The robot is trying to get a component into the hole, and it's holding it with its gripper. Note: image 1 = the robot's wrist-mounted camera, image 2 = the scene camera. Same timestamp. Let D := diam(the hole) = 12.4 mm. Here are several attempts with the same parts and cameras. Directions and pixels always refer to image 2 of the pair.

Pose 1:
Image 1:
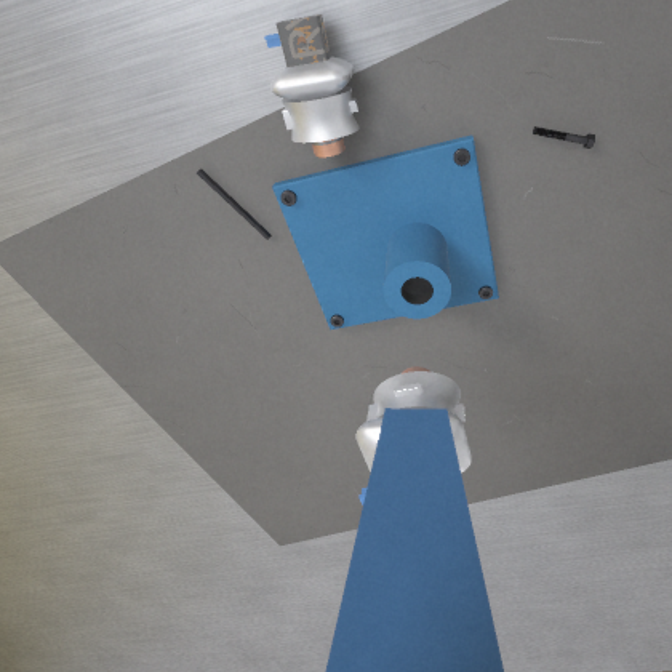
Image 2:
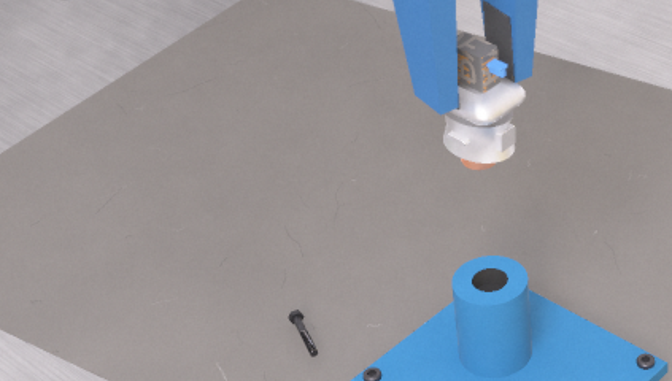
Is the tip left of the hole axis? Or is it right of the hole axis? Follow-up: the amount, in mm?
0.1 mm left

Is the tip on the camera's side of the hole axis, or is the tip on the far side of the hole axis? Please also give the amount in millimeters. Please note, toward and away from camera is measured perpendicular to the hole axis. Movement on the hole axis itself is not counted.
0.1 mm to the far side

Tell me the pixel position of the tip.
(480, 159)

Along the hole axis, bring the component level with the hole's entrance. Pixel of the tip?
(489, 279)

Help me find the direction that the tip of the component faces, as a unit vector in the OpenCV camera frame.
[0.01, 0.82, 0.57]

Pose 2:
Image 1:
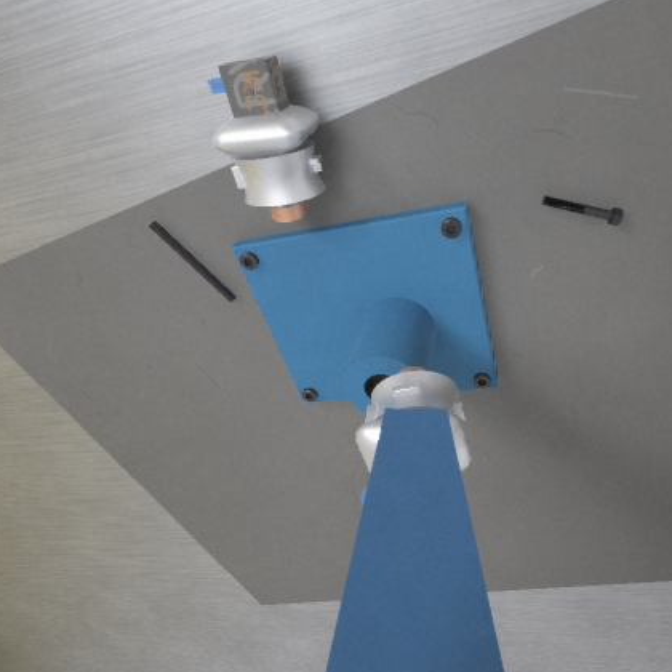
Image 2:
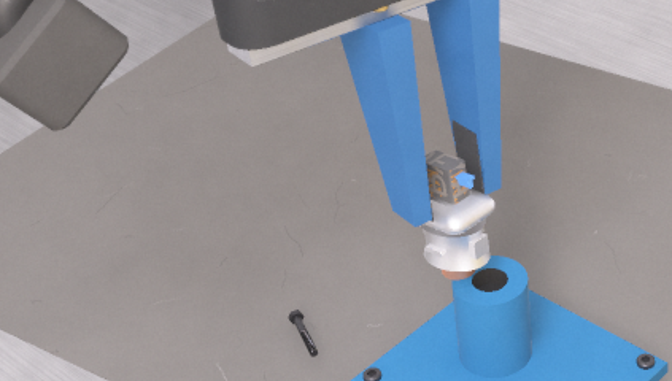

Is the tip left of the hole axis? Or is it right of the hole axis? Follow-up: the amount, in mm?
10.0 mm left

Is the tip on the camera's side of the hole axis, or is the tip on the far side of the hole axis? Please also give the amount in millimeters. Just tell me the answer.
5.4 mm to the far side

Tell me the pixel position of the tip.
(459, 270)

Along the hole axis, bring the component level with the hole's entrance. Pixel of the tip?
(459, 272)

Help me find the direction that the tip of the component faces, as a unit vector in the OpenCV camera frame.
[0.09, 0.88, 0.46]

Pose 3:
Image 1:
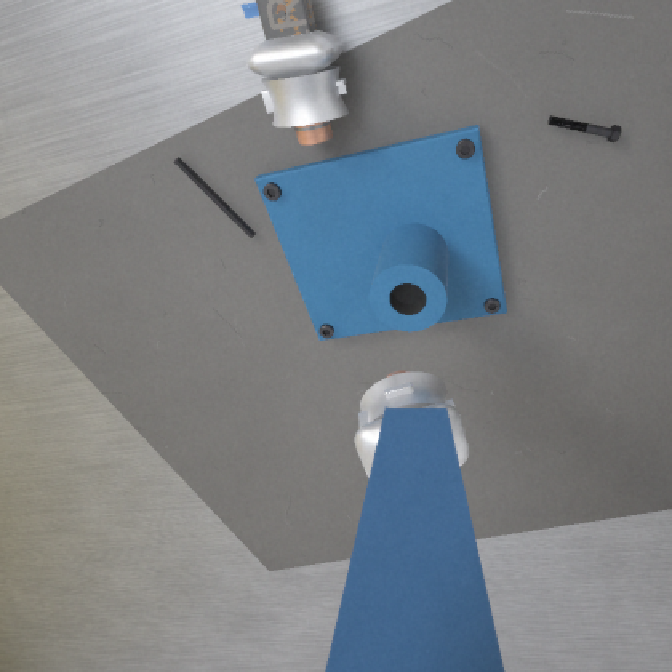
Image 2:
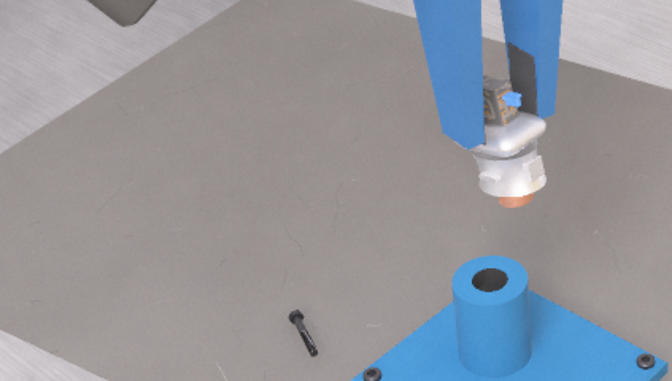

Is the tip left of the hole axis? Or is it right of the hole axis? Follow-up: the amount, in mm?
11.0 mm right

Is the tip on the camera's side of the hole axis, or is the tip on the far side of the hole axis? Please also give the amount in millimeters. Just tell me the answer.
7.2 mm to the far side

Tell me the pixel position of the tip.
(517, 199)

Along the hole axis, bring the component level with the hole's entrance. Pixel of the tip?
(521, 263)

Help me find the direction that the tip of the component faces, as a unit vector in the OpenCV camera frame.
[0.20, 0.89, 0.42]

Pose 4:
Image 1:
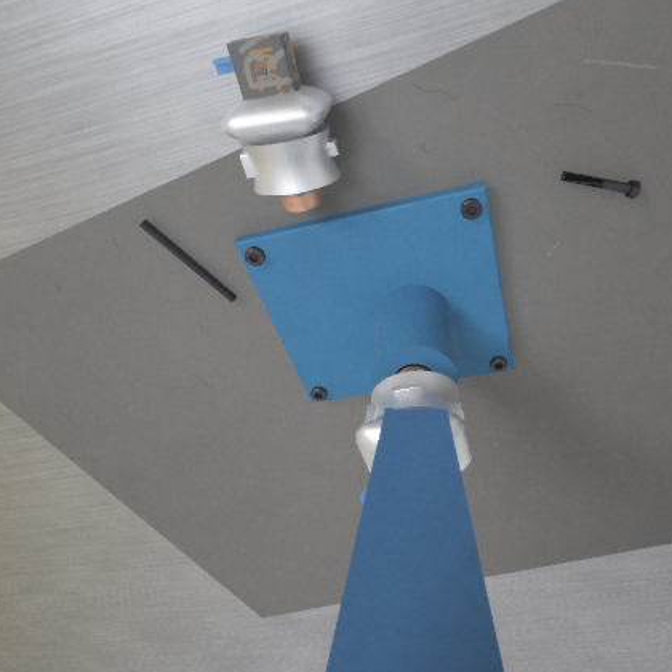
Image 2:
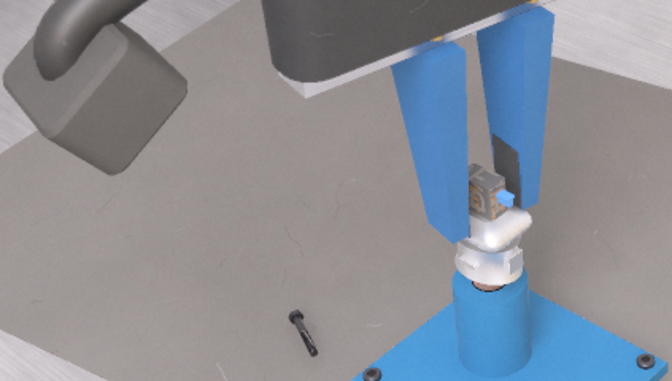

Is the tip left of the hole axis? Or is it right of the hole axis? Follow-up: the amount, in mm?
0.0 mm

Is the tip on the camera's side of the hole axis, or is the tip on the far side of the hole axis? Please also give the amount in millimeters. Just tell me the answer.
0.0 mm

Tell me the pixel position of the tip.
(489, 279)

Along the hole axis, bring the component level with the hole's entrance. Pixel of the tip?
(489, 279)

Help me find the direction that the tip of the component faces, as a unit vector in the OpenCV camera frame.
[0.02, 0.84, 0.55]

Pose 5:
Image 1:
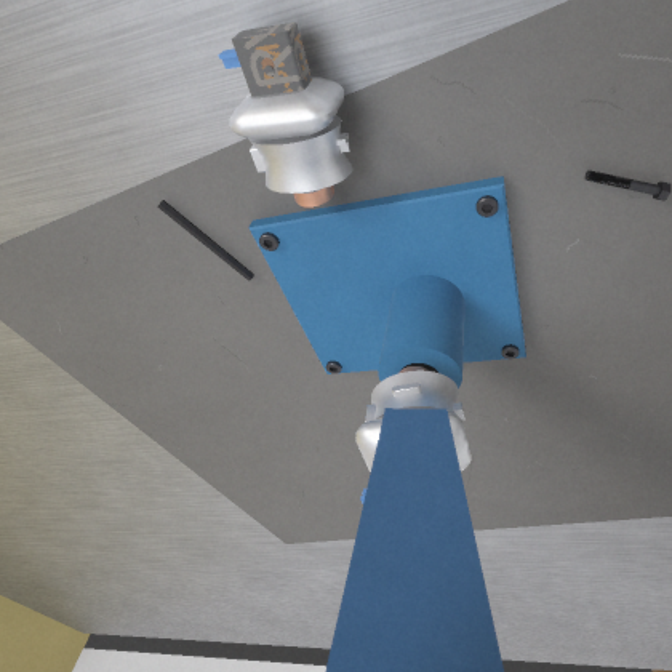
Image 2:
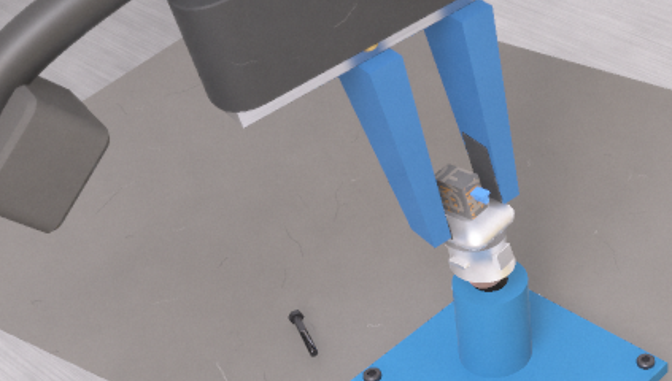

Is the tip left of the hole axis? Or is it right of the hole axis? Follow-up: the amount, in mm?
1.0 mm left

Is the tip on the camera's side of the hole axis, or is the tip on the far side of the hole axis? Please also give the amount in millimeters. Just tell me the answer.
2.1 mm to the camera's side

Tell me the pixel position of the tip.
(486, 276)

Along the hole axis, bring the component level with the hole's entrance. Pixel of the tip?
(487, 284)

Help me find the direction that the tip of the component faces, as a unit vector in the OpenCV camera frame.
[0.19, 0.81, 0.56]
